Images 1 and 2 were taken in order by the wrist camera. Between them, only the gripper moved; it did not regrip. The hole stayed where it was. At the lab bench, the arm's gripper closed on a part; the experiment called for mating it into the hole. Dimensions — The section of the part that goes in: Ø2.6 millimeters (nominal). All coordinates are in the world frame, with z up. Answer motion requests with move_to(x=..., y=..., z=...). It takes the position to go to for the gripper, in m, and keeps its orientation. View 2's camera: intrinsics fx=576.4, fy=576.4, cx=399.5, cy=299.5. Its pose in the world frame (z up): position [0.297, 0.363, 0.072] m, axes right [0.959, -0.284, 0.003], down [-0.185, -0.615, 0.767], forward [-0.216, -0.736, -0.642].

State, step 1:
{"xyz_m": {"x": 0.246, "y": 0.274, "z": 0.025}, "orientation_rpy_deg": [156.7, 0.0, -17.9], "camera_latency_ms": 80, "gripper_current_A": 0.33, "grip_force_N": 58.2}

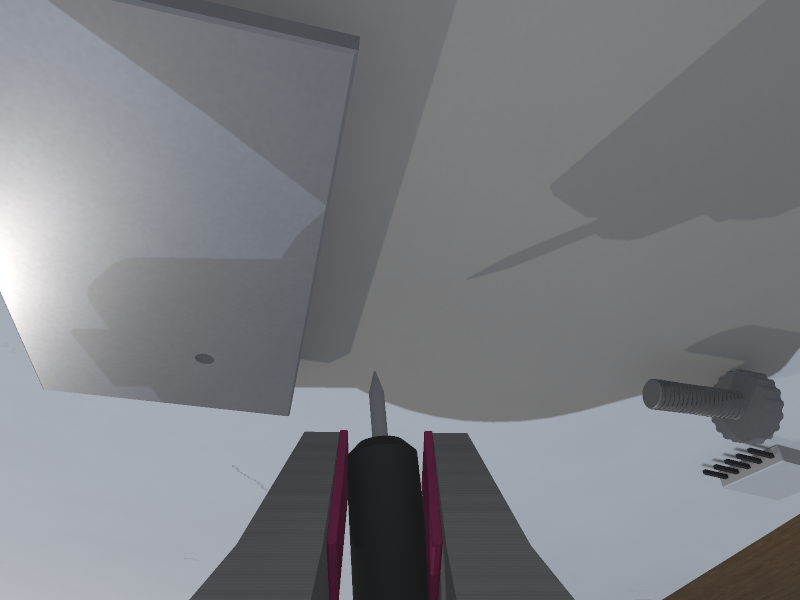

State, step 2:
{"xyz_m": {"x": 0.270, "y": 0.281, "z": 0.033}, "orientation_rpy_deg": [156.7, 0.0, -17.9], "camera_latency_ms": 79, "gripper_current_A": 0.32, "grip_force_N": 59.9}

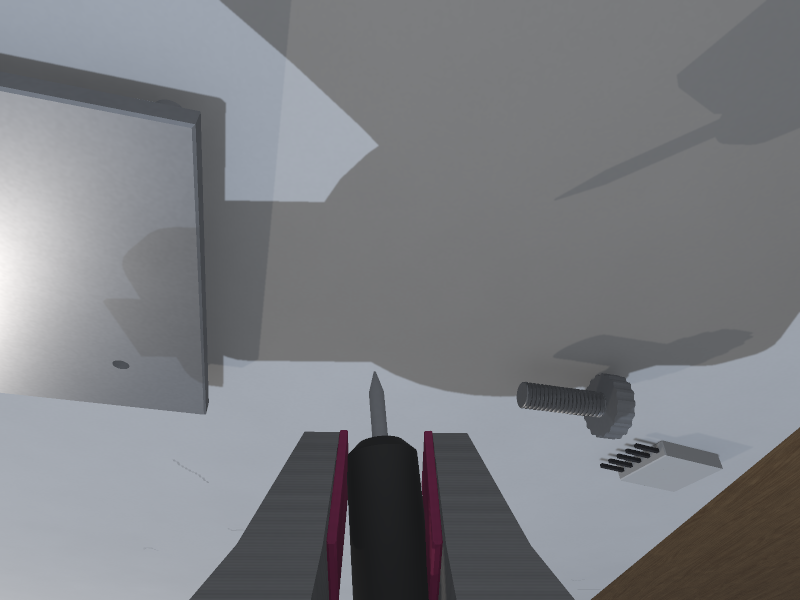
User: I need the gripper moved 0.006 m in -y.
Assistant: move_to(x=0.270, y=0.275, z=0.033)
